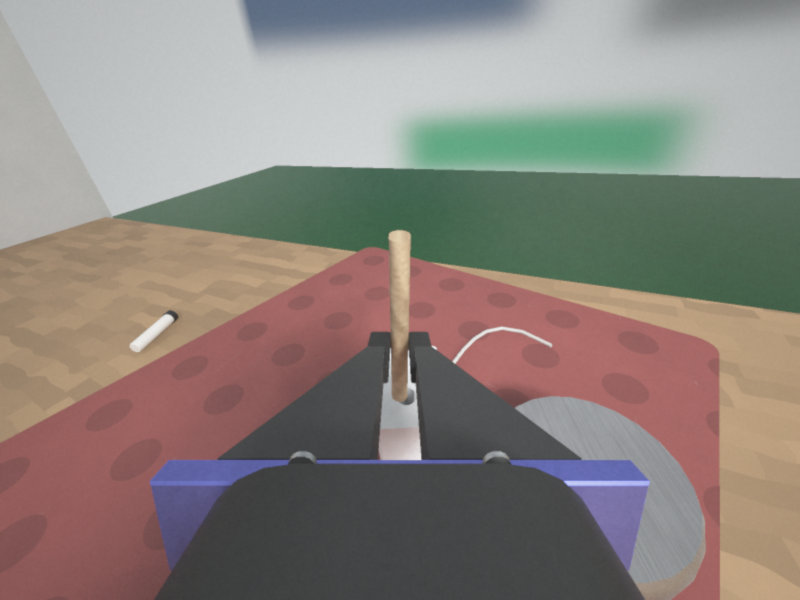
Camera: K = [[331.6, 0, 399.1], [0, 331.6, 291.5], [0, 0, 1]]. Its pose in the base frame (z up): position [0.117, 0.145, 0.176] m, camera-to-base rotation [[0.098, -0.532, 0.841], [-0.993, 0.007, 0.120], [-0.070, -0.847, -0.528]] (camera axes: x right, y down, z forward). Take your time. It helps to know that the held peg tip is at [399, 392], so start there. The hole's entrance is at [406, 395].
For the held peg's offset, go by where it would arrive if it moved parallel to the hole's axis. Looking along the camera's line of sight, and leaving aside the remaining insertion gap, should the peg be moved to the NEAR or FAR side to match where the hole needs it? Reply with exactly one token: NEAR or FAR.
FAR
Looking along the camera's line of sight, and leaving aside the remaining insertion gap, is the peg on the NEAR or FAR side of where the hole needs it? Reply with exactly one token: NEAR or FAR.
NEAR
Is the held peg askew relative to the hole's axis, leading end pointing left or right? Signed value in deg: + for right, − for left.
-4.0
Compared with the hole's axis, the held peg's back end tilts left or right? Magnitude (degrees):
Right, 4.0 degrees
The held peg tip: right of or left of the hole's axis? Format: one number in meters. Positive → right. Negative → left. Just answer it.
-0.003
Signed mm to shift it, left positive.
-3 mm
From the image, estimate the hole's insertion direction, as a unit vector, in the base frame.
[0.00, 0.00, -1.00]
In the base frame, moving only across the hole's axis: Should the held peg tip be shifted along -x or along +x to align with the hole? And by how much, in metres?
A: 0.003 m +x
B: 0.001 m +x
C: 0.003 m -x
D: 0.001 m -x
A
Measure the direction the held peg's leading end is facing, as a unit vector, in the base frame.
[0.00, 0.07, -1.00]
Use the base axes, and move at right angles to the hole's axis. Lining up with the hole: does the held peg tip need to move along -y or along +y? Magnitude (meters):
-y, 0.003 m
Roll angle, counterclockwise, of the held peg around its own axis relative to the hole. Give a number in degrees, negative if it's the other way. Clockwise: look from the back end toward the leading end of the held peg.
0.0
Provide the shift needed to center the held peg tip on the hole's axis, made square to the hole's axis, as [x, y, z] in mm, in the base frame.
[3.4, -2.8, 0.0]
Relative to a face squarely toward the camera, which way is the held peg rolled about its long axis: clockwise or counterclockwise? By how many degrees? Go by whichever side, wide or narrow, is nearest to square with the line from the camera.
0.0 degrees
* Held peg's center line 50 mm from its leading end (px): [399, 311]
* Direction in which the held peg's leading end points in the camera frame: [0.00, 0.85, 0.53]
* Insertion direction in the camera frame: [0.07, 0.85, 0.53]
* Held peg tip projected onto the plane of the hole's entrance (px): [400, 400]
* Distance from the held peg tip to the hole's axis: 0.004 m
